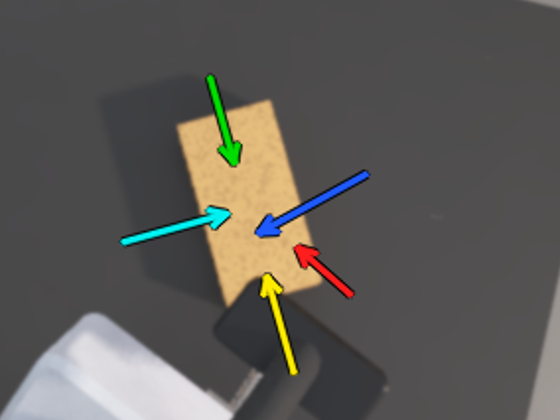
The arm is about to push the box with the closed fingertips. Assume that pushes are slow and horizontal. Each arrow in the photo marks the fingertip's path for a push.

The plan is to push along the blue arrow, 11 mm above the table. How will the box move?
It slides, and turns clockwise by about 35° (seen from above).
